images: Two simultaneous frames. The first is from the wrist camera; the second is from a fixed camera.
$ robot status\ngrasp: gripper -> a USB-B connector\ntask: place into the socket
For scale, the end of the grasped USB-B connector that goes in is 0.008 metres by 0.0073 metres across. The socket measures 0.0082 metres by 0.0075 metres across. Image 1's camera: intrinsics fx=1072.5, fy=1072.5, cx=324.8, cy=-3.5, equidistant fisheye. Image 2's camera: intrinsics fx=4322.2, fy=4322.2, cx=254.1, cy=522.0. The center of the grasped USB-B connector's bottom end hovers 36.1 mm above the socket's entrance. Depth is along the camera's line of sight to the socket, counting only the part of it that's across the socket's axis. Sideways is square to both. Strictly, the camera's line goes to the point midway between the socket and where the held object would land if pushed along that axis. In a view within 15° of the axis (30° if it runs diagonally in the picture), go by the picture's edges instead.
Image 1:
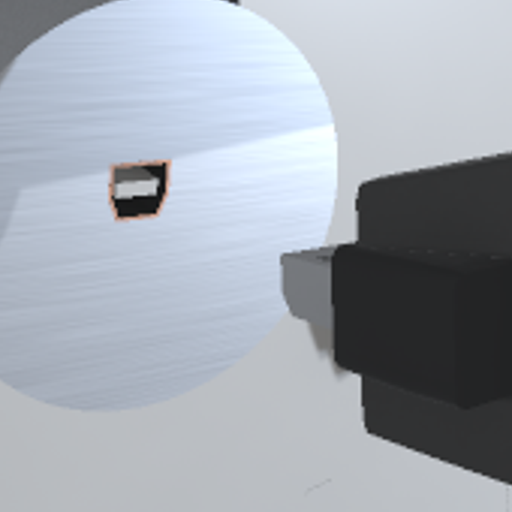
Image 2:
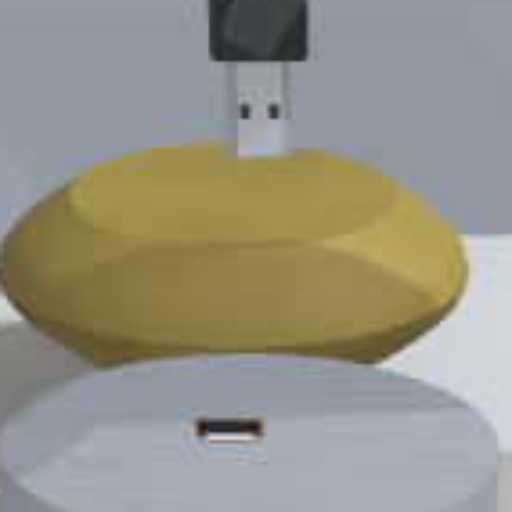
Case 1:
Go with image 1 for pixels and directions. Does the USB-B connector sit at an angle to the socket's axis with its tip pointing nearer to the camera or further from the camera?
Further
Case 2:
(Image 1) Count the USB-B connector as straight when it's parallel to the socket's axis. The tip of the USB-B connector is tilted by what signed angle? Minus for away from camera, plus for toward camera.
-10°
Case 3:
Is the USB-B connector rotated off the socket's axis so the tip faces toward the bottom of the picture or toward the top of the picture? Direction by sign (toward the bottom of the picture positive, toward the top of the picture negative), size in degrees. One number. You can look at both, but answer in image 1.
11
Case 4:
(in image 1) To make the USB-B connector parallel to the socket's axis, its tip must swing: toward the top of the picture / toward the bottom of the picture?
Up
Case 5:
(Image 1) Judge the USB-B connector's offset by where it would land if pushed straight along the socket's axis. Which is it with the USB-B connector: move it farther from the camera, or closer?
Move it closer to the camera, 1.3 mm.
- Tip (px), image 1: (310, 280)
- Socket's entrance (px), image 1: (139, 190)
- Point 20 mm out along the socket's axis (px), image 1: (210, 248)
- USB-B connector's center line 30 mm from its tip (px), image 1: (498, 331)
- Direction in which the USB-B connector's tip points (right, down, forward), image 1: [-0.58, 0.05, 0.81]
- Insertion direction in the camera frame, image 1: [-0.57, -0.21, 0.79]
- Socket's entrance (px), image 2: (229, 431)
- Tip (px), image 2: (259, 156)
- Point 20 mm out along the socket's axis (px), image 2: (230, 283)
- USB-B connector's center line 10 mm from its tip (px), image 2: (258, 75)
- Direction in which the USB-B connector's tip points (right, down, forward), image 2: [0.01, 0.99, 0.14]
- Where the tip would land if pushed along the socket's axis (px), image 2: (256, 424)
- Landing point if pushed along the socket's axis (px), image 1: (163, 172)
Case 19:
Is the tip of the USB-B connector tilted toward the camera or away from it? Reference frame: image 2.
toward
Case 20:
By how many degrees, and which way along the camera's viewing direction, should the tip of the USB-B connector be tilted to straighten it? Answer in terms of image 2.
15° away from the camera
